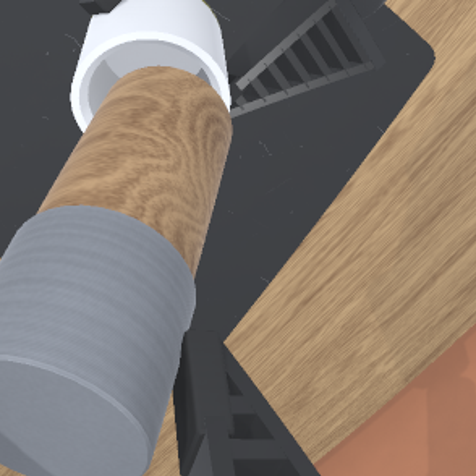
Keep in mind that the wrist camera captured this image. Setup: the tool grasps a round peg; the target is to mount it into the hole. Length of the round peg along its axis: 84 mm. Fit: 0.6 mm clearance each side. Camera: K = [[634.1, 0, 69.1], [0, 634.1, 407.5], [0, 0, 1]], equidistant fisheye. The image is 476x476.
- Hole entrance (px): (150, 102)
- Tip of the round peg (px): (166, 124)
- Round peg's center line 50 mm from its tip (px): (106, 267)
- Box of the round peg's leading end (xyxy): [102, 66, 231, 177]
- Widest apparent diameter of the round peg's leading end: 132 px
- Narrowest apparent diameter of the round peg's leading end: 108 px
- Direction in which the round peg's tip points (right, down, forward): [0.31, -0.80, 0.51]
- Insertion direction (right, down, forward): [0.13, -0.84, 0.53]
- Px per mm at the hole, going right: 4.1
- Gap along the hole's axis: 14.3 mm
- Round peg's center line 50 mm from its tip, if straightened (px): (159, 276)
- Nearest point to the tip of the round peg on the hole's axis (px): (147, 132)
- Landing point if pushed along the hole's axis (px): (167, 95)
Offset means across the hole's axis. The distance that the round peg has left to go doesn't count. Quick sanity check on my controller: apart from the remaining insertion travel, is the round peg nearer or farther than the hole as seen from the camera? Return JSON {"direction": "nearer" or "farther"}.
{"direction": "nearer"}
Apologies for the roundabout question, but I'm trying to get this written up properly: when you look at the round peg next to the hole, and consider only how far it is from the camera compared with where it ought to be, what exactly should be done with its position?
Move it farther from the camera
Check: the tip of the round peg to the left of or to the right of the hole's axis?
Right
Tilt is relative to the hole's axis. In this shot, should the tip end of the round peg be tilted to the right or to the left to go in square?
It should be tilted to the left.
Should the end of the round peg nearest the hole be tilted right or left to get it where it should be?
left
